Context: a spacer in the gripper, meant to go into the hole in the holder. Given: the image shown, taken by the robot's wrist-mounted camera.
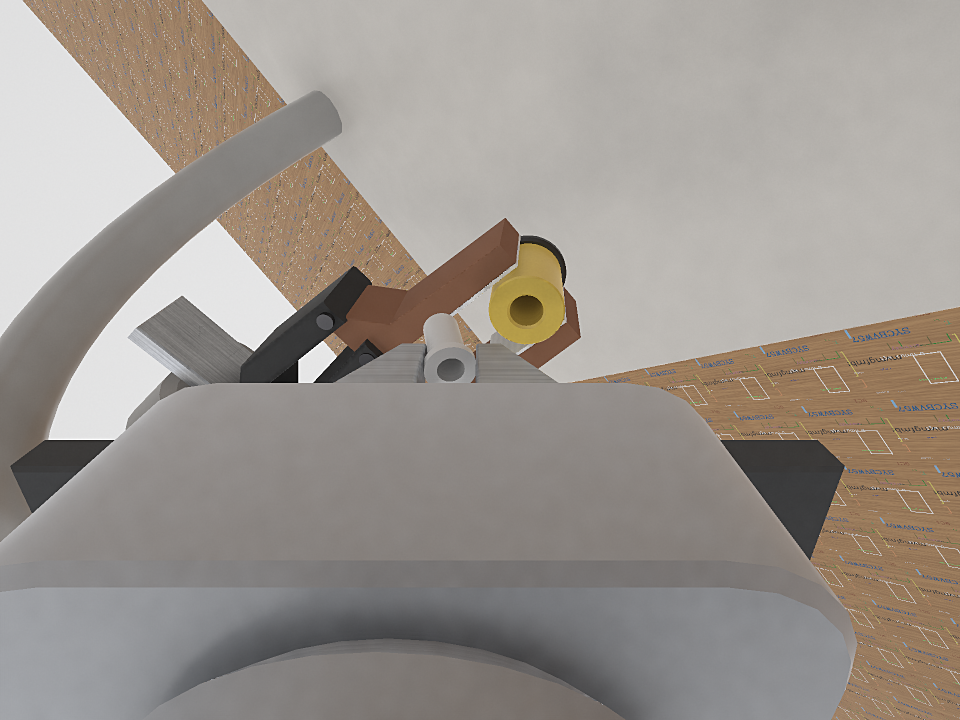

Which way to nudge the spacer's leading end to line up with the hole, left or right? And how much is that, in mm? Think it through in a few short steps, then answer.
Tip at x=440, y=328, hole at x=526, y=311
Gap along the axis ≈ 12.1 mm
Pushed straight in, it lands at x=448, y=305
Its miss has a component of 77.7 px left
Scale that way ≈ 4.08 px/mm
Offset = 77.7 / 4.08 = 19.0 mm
So: right, 19.0 mm
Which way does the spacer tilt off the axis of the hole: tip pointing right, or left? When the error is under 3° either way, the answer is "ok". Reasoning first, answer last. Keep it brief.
Tip at x=440, y=328
10 mm back along its center line: x=446, y=352
If it were straight, that would be at x=433, y=350
The difference has a component of 13.2 px right
At about 4.76 px/mm, that's 13.2 / 4.76 = 2.8 mm
Its rear end leans asin(2.8 / 10) = 16° that way, so its tip points left
So: left
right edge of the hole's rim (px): x=543, y=314
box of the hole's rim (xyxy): [509, 296, 543, 326]
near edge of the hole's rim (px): x=530, y=296
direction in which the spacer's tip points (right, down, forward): [-0.18, -0.54, 0.82]
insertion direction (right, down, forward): [0.10, -0.51, 0.85]
